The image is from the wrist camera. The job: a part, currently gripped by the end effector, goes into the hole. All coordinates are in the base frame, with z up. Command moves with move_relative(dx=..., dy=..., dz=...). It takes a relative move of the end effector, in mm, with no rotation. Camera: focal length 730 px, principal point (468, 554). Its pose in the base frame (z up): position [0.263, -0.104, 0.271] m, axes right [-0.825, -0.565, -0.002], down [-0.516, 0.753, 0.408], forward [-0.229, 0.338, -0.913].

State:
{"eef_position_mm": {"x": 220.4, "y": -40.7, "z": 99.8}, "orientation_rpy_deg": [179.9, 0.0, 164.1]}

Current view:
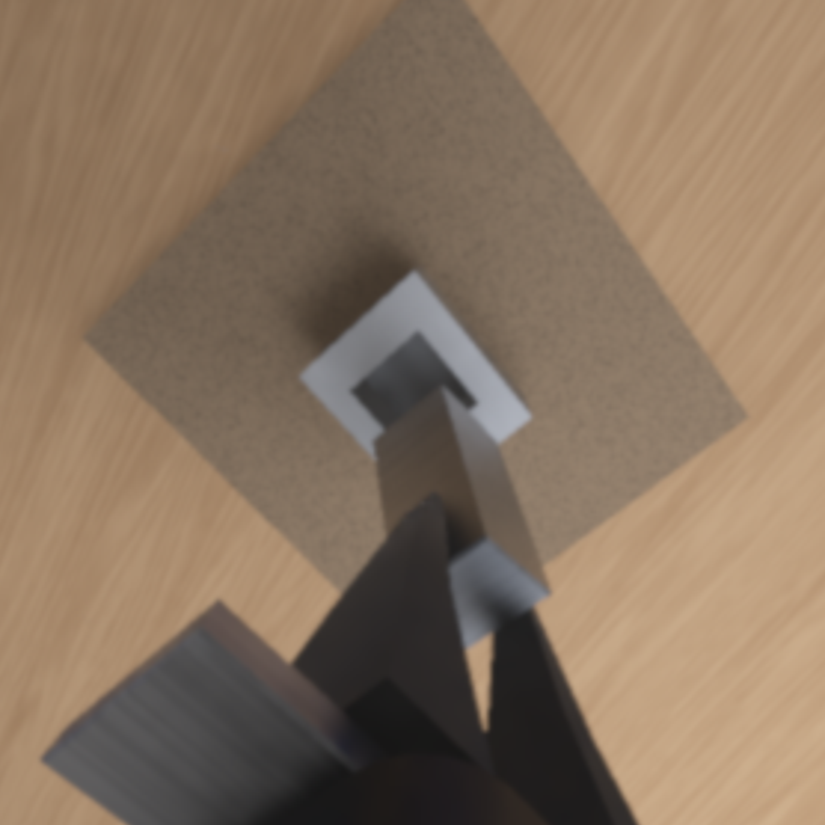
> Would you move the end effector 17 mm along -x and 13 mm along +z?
move_relative(dx=-17.0, dy=0.0, dz=13.0)
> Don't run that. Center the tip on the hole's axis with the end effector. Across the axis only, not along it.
move_relative(dx=11.4, dy=-3.6, dz=0.0)
